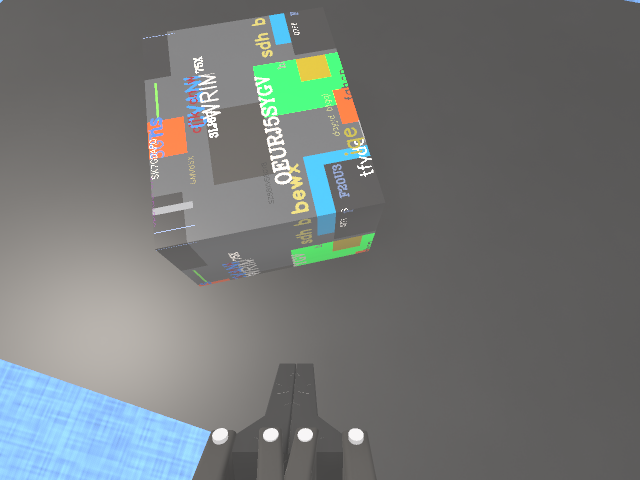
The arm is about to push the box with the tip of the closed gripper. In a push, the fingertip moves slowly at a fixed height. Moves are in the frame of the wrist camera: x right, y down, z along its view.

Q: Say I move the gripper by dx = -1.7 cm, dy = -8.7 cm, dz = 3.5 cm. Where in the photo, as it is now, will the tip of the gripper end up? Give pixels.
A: (267, 182)

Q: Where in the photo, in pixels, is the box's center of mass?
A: (260, 148)

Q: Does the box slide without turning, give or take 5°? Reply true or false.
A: true
